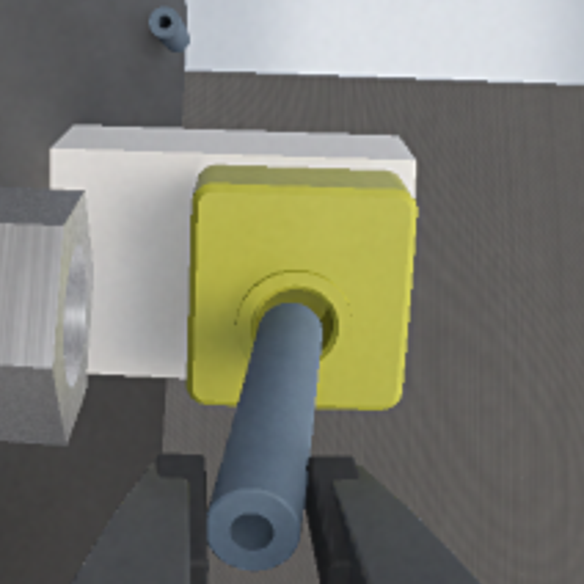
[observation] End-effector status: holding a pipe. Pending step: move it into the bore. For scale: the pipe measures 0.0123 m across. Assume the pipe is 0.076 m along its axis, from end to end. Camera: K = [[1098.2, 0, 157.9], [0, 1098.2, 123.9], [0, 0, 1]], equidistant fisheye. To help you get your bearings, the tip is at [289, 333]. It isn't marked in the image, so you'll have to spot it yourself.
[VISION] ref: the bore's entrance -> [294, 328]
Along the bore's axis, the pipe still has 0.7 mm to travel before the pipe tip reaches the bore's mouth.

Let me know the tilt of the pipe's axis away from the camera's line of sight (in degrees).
20

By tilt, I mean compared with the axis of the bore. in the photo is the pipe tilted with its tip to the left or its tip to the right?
right

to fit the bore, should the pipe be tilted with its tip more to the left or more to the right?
left

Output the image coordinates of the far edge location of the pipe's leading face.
[292, 363]

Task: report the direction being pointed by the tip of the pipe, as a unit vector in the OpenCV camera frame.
[0.17, -0.15, 0.97]

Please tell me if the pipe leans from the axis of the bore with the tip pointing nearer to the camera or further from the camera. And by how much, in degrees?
1° further

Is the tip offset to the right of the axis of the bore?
No

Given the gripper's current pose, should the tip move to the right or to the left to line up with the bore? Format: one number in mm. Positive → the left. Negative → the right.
-1

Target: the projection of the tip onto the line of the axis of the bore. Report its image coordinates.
[294, 329]

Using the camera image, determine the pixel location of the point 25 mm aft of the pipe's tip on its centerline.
[280, 382]

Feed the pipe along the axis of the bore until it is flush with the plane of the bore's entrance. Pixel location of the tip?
[289, 331]

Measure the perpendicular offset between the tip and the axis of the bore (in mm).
1
